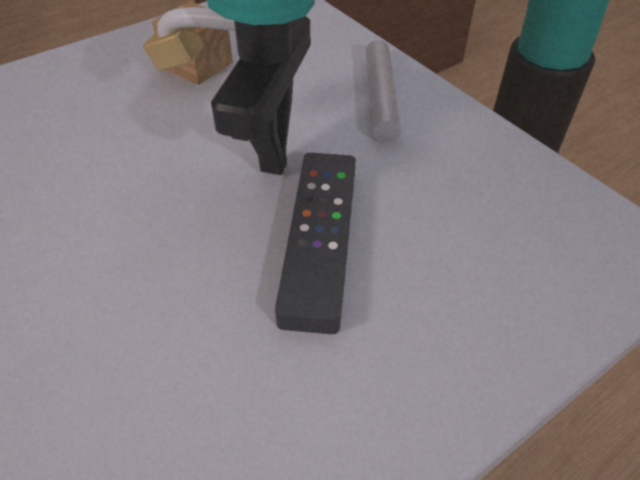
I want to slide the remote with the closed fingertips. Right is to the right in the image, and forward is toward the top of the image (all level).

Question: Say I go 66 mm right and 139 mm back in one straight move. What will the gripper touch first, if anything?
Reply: The remote
